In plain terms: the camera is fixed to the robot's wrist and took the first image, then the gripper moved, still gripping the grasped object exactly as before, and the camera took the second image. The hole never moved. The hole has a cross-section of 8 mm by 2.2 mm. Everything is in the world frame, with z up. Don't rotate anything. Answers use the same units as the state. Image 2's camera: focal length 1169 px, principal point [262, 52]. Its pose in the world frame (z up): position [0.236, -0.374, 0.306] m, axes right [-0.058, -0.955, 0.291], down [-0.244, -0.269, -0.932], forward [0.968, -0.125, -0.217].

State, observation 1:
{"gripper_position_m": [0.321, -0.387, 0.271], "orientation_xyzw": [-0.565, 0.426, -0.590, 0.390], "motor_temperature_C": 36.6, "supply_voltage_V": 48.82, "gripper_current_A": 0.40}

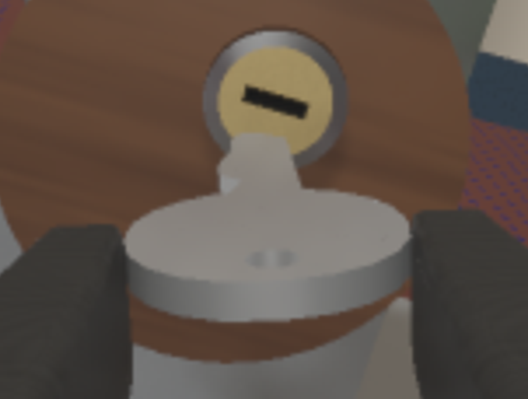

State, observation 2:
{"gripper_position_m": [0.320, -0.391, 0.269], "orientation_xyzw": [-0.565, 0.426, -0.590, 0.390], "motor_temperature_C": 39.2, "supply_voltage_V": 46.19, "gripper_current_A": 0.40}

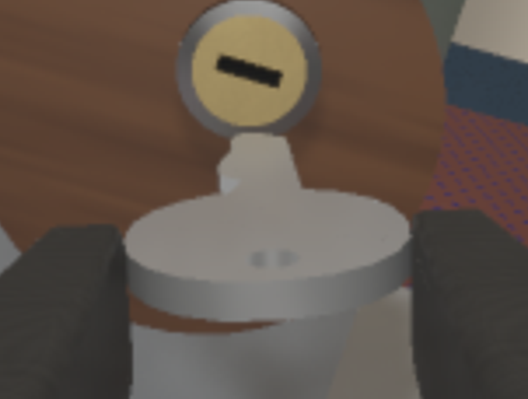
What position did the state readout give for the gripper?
[0.320, -0.391, 0.269]
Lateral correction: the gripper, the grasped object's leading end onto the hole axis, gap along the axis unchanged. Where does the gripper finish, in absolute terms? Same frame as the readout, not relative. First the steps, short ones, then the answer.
Now at [0.320, -0.391, 0.269]
Move by [0.000, 0.001, 0.004]
x: 0.320 + 0.000 = 0.320
y: -0.391 + 0.001 = -0.390
z: 0.269 + 0.004 = 0.273
So: [0.320, -0.390, 0.273]
